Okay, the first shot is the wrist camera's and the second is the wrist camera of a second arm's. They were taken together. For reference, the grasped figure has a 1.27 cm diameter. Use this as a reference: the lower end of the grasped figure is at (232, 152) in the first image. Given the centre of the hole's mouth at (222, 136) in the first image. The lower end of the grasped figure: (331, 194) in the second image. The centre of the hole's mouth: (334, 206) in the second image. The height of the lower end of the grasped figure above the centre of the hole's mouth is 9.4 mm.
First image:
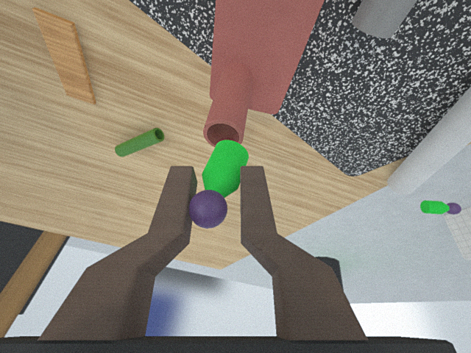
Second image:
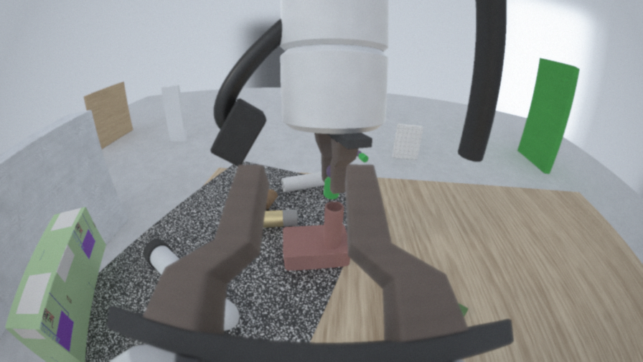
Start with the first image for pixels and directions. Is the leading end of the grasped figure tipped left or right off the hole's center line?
right
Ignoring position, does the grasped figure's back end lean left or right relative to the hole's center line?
left
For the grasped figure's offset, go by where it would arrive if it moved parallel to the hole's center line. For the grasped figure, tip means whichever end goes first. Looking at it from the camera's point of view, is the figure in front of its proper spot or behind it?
front
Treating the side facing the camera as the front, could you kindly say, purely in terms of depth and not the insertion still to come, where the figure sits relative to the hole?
In front of it
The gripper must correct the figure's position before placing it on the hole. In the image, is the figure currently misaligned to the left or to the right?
To the right
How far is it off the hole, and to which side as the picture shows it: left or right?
5 mm to the right
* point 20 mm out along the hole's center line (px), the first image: (213, 177)
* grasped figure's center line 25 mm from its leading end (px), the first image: (206, 212)
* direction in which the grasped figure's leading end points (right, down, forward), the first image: [0.28, -0.78, 0.56]
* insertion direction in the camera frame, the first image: [0.13, -0.81, 0.57]
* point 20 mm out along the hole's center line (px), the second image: (335, 186)
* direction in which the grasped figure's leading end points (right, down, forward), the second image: [-0.08, 0.77, 0.64]
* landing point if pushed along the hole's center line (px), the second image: (330, 203)
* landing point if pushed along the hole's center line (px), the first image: (235, 134)
